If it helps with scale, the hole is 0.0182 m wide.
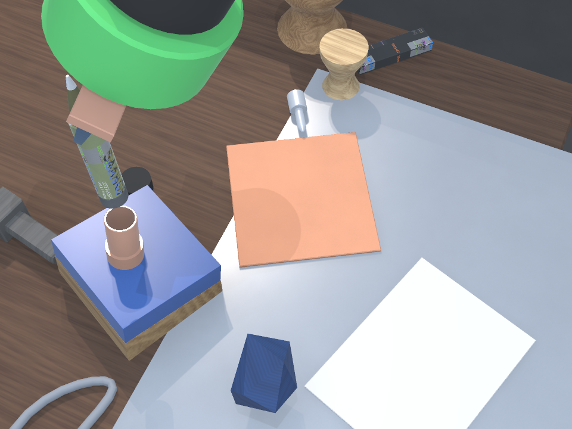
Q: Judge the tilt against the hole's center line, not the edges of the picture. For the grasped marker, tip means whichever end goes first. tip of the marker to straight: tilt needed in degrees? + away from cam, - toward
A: +3°

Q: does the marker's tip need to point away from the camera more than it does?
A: yes

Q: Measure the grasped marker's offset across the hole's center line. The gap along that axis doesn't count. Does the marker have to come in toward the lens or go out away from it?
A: out

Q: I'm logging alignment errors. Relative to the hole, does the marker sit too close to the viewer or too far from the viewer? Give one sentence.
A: It sits too close to the viewer.
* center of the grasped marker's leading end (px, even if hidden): [114, 198]
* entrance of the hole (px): [120, 218]
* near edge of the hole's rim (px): [122, 229]
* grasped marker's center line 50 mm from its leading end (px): [93, 142]
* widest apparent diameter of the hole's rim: 29 px
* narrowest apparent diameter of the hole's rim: 23 px
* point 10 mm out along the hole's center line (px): [119, 209]
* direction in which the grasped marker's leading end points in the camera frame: [0.07, 0.60, 0.80]
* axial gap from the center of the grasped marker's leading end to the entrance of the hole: 26.5 mm
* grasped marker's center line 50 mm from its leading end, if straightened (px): [106, 143]
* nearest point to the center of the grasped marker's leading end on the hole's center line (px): [116, 192]
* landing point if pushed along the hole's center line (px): [118, 223]
